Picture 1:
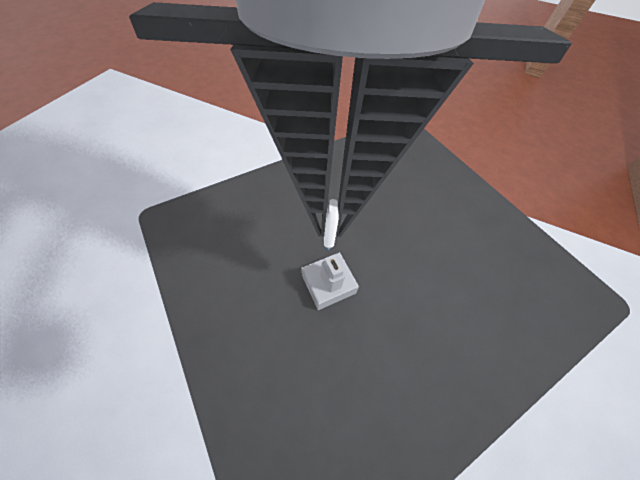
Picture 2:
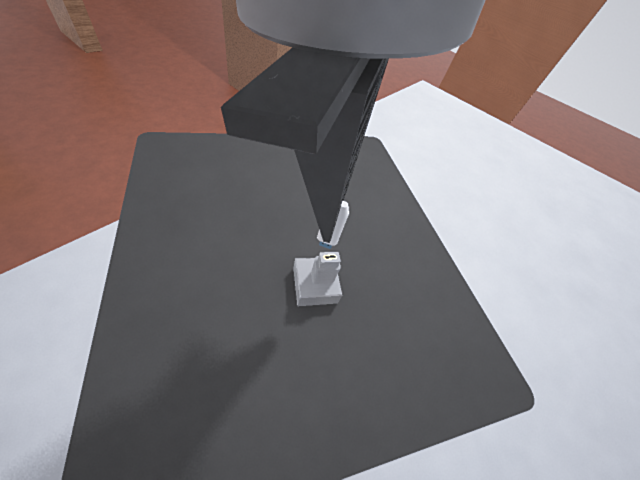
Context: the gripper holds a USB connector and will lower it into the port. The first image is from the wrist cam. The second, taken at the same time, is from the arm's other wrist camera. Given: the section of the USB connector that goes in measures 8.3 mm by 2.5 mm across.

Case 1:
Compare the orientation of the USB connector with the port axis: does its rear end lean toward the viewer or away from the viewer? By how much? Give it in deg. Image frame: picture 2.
Unclear from this view: probably between 25° toward and 10° away. A closer look or another angle would help.
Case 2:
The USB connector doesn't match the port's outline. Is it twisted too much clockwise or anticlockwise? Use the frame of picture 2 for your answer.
clockwise
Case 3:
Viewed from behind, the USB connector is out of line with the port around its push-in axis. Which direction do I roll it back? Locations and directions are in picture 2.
Counterclockwise
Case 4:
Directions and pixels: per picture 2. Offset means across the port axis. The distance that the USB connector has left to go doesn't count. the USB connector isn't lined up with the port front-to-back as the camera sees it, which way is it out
forward, toward the camera
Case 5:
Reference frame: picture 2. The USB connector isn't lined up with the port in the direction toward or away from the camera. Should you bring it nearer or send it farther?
Farther
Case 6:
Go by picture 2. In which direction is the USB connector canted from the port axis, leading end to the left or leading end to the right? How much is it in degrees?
Unclear from this view: somewhere between 17° left and 18° right. I'd look again from closer, or from another side.
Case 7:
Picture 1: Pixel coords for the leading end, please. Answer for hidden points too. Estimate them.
[328, 244]
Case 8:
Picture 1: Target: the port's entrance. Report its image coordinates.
[334, 264]
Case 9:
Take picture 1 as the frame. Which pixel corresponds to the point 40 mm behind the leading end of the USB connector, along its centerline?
[333, 206]
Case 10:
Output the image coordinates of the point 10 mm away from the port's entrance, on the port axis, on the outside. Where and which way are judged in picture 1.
[335, 257]
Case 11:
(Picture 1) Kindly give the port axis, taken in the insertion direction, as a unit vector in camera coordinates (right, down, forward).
[-0.04, 0.52, 0.85]
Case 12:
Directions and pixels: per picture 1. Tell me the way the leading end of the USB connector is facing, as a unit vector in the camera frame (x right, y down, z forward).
[-0.04, 0.52, 0.85]
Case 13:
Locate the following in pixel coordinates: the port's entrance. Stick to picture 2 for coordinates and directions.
[330, 257]
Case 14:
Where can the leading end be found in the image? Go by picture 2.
[325, 246]
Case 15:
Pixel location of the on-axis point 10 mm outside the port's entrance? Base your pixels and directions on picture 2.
[333, 249]
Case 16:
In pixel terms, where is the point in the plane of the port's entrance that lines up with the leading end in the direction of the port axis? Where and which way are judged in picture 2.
[320, 260]
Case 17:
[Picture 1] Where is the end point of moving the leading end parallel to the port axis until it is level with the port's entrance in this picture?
[326, 256]
